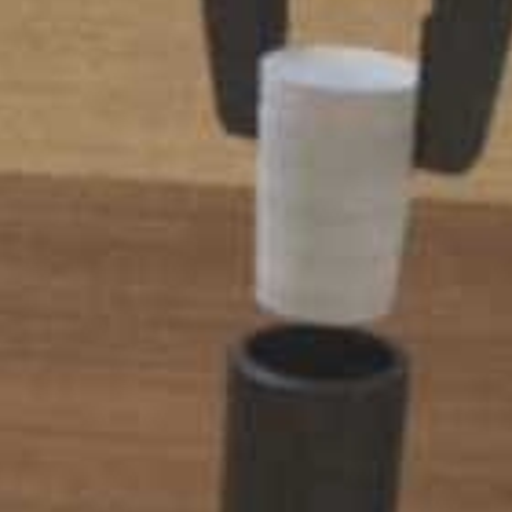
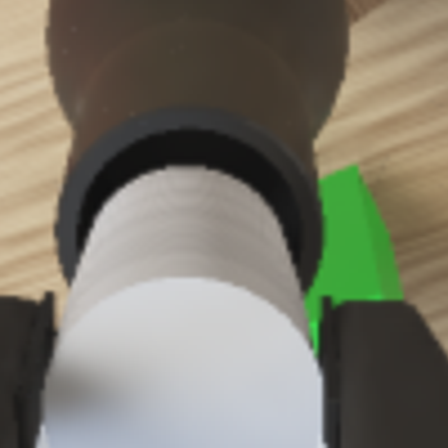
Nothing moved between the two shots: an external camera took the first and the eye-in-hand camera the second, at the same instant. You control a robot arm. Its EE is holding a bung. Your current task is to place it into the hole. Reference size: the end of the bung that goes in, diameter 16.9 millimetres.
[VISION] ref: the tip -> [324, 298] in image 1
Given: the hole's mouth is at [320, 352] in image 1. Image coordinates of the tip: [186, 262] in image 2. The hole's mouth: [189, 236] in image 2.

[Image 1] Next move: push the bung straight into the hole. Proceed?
Yes. It's lined up and straight, so guide it straight in.
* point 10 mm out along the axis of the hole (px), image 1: [326, 269]
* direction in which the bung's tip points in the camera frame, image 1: [-0.07, 0.89, 0.46]
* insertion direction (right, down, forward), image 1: [-0.06, 0.89, 0.45]
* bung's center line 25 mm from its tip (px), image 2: [184, 399]
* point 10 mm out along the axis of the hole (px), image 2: [187, 282]
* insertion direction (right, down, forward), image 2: [-0.02, -0.33, 0.94]
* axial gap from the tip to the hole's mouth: 6.4 mm
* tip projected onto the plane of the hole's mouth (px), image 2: [188, 233]
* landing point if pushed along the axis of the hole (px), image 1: [320, 351]

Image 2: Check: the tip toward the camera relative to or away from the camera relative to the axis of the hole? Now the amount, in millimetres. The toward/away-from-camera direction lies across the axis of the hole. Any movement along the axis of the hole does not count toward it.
toward, 0.2 mm
